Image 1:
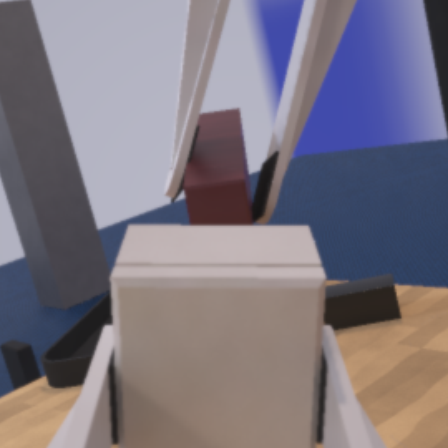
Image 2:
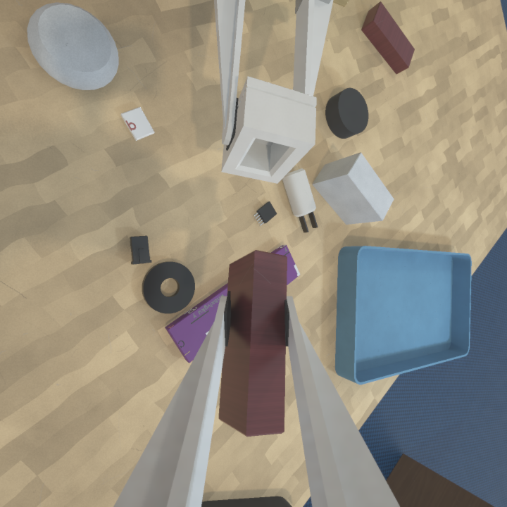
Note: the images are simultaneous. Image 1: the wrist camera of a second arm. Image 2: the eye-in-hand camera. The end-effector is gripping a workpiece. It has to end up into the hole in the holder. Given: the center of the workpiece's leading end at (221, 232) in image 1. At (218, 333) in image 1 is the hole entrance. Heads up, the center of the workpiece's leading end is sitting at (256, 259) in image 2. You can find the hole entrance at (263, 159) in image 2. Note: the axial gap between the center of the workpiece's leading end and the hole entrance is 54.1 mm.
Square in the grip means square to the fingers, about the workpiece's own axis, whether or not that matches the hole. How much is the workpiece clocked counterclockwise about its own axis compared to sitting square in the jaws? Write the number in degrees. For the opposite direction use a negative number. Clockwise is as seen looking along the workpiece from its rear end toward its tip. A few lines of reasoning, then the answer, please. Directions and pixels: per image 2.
Across its tip, its midline runs from (242, 256) to (270, 262)
Square in the fingers, that would run from (240, 258) to (272, 260)
So it's rolled about 27° clockwise
Answer: -27
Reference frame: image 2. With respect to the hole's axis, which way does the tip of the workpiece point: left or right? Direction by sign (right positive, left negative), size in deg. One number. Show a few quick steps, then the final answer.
Tip at (256, 259)
50 mm back along its center line: (251, 369)
If it were straight, that would be at (249, 368)
The difference has a component of 2.3 px right
At about 2.25 px/mm, that's 2.3 / 2.25 = 1.0 mm
Its rear end leans asin(1.0 / 50) = 1° that way, so its tip points left
Answer: -1
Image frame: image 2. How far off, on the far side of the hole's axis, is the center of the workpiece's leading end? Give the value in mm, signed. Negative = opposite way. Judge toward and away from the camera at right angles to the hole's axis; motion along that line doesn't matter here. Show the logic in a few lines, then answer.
Image 2: tip at (256, 259), hole at (263, 159)
Image 1: tip at (221, 232), hole at (218, 333)
Let g be the gap along the axis, d the offset away from image 2's camera, and s the offset to the right in image 2
s ≈ 0.0 mm
In image 2 it looks 46.1 mm out along the axis: 0.87 g + 0.49 d = 46.1
In image 1 it looks 27.4 mm out along the axis: 0.47 g - 0.84 d + 0.27 s = 27.4
Solving: g = 54.3 mm, d = -2.3 mm
Answer: -2.3
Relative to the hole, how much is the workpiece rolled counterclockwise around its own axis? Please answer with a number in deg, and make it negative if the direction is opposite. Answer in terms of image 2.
-9
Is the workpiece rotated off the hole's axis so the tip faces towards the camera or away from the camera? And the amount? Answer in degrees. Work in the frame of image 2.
5 degrees away
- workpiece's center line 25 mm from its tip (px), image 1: (222, 197)
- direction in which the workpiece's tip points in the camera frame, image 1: [0.02, 0.41, -0.91]
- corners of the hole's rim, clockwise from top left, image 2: (256, 140), (290, 149), (269, 174), (239, 168)
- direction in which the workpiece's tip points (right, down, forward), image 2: [0.04, -0.96, 0.28]
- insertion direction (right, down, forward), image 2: [0.06, -0.98, 0.20]
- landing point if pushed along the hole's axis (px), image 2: (263, 157)
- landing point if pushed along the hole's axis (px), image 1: (222, 323)
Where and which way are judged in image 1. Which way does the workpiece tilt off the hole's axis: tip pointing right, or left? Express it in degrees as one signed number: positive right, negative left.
0
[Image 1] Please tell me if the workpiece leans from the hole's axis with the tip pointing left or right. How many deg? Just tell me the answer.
0 degrees
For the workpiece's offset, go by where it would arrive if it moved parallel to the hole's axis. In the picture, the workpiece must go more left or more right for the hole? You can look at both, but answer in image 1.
More left
